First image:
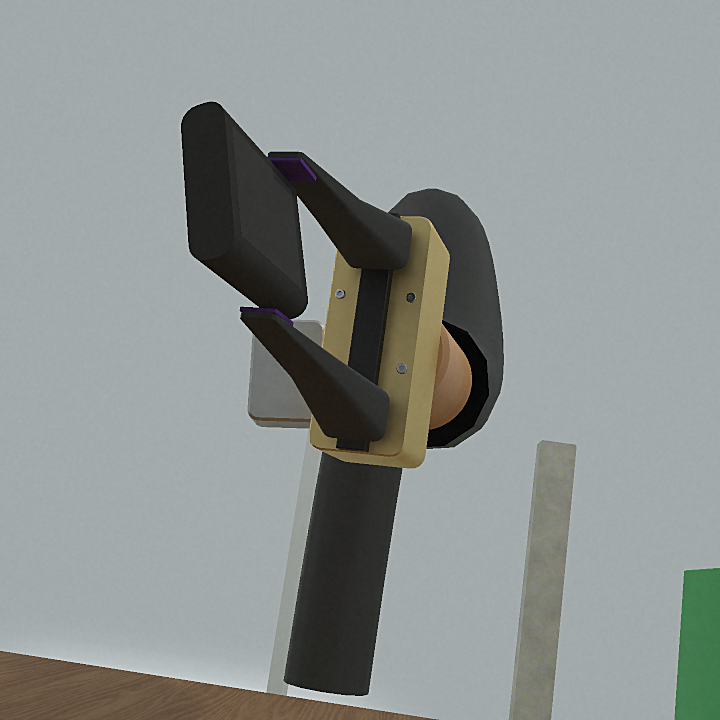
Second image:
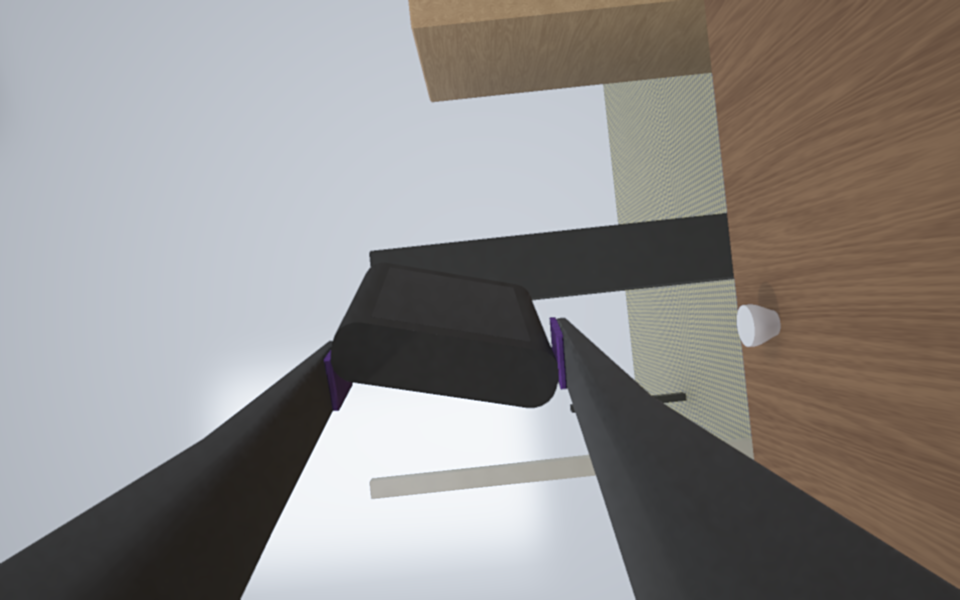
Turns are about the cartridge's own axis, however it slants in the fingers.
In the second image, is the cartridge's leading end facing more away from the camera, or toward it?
away
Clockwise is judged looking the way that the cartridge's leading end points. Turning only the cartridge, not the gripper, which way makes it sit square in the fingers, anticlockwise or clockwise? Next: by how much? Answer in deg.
anticlockwise, 16.3°
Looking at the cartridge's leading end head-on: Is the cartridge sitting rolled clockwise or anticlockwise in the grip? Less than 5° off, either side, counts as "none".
anticlockwise
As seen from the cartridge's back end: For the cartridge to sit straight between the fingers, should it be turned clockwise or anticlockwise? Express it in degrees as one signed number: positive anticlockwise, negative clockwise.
16.3
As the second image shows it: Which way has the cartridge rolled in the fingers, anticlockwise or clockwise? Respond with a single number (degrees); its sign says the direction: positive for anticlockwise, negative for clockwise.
-16.3
